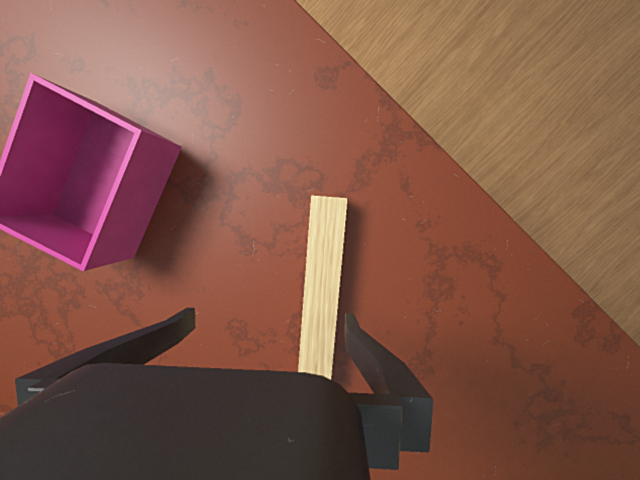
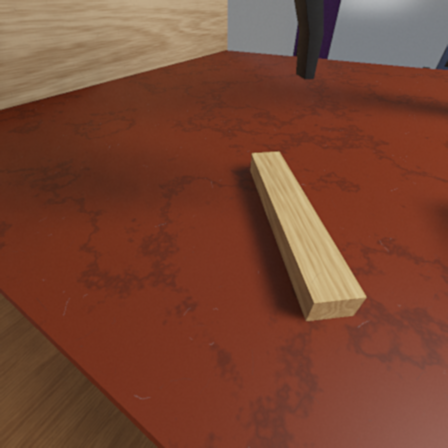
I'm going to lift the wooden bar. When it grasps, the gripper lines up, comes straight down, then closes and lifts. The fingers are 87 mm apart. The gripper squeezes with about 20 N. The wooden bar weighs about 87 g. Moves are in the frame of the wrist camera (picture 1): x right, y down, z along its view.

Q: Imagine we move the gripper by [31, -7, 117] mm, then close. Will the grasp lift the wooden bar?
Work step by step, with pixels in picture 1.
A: Open fingertips: [278, 278] and [365, 281]
Their height above the table: 8 mm
Way in: clear.
The fingers overlap it by 15 mm from their tips.
Width at the pads: 32 mm
Once gripped, the pads press on it head-on.
Weight: about 87 g
Center of mass: [321, 295], 14 mm horizontally from the middle of where it's gripped
The pads can hold that.
Answer: Yes

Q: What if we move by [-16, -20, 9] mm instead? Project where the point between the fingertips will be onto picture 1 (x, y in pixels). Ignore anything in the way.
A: [246, 283]

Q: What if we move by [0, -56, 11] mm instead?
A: [272, 224]

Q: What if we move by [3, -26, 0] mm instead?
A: [274, 275]

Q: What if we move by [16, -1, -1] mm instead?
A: [296, 319]

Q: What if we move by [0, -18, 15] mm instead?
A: [273, 285]

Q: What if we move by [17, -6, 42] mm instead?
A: [303, 296]

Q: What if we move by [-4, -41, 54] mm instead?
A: [276, 247]
